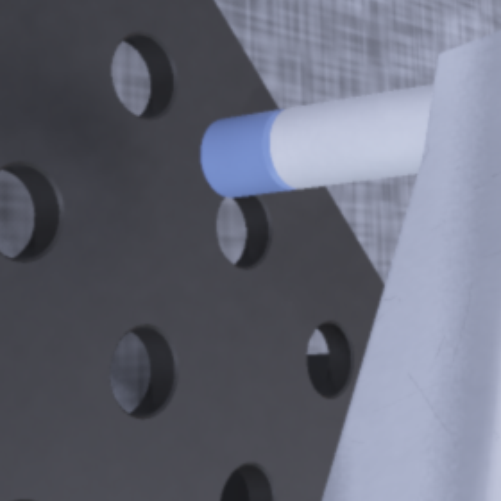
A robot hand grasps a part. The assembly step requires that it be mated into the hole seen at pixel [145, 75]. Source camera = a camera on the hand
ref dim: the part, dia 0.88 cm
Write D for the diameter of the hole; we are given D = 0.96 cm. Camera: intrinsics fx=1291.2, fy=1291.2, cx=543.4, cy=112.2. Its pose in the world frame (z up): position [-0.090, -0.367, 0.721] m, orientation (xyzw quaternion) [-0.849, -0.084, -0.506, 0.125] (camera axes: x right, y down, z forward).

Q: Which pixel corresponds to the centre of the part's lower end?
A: [221, 159]
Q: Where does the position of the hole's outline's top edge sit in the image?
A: [138, 34]
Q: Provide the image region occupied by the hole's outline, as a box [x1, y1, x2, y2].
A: [114, 34, 175, 117]
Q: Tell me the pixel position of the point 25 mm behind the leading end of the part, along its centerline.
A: [409, 131]
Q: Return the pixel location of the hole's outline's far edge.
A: [175, 72]
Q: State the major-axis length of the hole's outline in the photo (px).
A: 84 px
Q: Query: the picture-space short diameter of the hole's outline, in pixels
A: 60 px
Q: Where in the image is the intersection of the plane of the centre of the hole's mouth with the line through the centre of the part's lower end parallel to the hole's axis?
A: [160, 168]
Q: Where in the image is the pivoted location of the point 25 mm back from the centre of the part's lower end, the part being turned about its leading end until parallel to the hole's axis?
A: [408, 132]
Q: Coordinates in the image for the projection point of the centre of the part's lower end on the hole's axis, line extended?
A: [206, 64]
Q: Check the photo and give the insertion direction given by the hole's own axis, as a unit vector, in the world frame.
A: [0.00, 0.00, -1.00]
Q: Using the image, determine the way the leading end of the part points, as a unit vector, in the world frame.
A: [-0.01, -0.01, -1.00]
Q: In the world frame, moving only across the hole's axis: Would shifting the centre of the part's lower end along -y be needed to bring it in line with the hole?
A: no
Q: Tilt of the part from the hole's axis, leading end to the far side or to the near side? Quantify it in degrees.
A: near side, 1°
